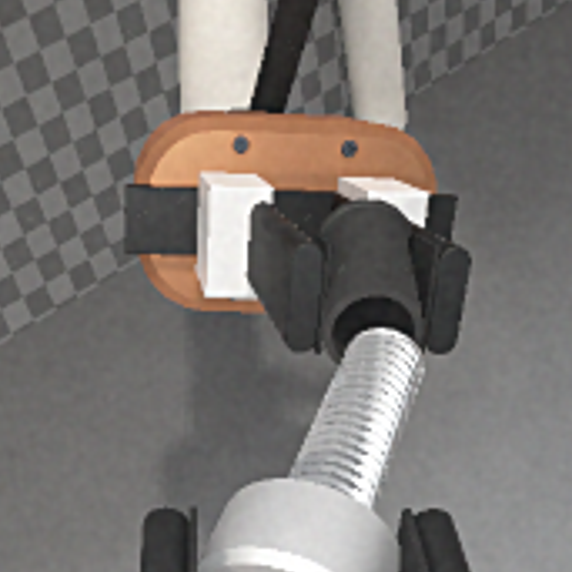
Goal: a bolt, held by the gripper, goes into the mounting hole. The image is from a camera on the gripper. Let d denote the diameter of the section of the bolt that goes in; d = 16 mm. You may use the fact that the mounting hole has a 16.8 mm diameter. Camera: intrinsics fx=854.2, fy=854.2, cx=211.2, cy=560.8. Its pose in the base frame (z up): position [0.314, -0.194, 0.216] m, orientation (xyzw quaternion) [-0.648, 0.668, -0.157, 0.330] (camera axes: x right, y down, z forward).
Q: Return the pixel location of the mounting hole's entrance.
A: (372, 333)
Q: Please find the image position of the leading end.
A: (385, 360)
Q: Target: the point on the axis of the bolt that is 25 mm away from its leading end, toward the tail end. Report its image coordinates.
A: (350, 445)
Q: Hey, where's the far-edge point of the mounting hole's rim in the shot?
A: (376, 368)
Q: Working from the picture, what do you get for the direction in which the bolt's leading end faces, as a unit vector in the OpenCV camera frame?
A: [0.36, -0.74, 0.56]
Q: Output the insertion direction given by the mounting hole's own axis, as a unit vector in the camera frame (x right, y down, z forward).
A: [0.07, -0.71, 0.70]
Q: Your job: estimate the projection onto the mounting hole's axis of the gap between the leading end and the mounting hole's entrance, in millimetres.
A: 10.8 mm
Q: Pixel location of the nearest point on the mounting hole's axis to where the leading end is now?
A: (375, 362)
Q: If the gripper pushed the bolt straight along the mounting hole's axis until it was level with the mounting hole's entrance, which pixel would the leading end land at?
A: (381, 331)
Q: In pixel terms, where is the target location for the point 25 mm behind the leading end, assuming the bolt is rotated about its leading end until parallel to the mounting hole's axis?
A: (394, 438)
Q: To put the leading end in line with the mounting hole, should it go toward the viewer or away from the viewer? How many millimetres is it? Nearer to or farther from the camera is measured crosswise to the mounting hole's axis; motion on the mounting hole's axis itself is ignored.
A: Away, 0.2 mm
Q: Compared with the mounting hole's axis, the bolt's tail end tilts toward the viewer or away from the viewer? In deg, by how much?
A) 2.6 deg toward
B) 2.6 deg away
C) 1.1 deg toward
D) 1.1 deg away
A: B
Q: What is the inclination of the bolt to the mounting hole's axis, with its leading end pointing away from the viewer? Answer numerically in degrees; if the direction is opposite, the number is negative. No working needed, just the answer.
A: -2.6
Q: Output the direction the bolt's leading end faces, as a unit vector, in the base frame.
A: [0.95, -0.31, -0.03]
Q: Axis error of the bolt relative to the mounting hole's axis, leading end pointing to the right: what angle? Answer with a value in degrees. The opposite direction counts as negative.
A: 18.0
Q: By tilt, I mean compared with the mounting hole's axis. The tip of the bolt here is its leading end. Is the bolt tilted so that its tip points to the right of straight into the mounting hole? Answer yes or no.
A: yes
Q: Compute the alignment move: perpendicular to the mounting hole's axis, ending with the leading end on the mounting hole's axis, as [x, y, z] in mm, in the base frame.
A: [0.0, 1.8, -0.2]
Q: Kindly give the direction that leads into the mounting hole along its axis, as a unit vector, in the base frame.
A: [1.00, 0.00, -0.07]
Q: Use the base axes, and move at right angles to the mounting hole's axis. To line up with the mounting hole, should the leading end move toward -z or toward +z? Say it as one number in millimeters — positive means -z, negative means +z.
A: 0.2
